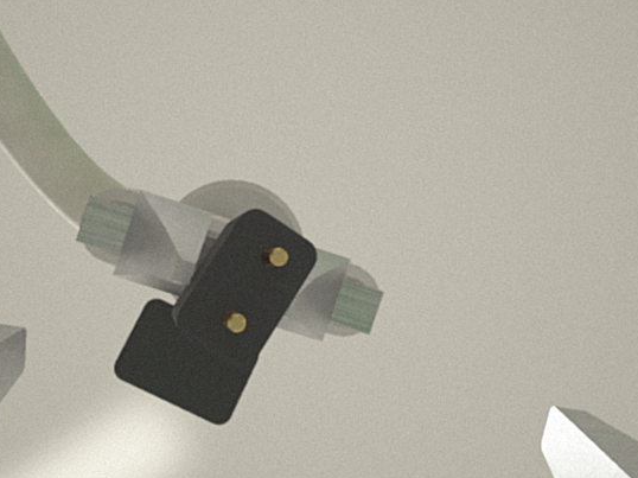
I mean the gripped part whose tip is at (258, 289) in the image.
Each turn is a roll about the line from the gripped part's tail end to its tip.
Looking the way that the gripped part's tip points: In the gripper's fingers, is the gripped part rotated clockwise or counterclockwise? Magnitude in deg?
15 deg counterclockwise
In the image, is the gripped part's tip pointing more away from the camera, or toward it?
Toward
